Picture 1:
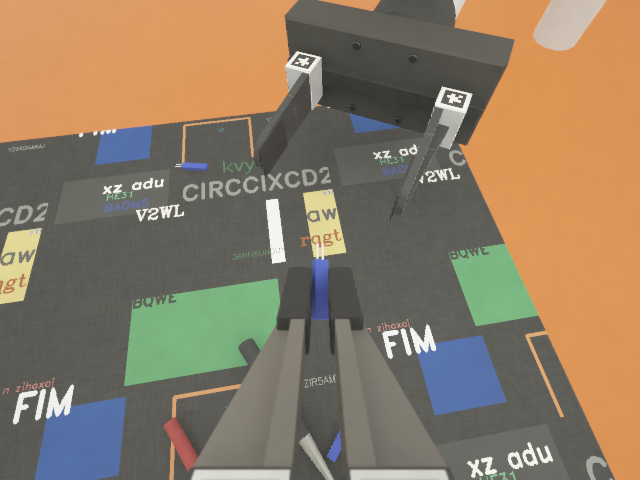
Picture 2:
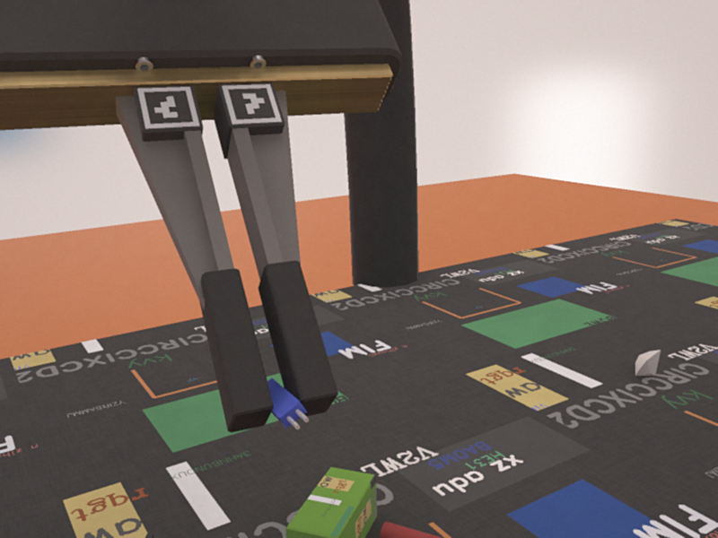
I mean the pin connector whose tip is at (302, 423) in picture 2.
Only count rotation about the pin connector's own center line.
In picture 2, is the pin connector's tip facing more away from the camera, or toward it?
toward

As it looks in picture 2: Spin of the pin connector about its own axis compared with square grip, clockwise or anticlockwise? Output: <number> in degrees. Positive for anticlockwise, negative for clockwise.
28

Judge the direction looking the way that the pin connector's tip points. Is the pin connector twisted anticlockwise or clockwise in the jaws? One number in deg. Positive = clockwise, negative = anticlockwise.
28

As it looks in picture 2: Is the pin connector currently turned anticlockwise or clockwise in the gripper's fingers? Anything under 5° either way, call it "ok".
anticlockwise
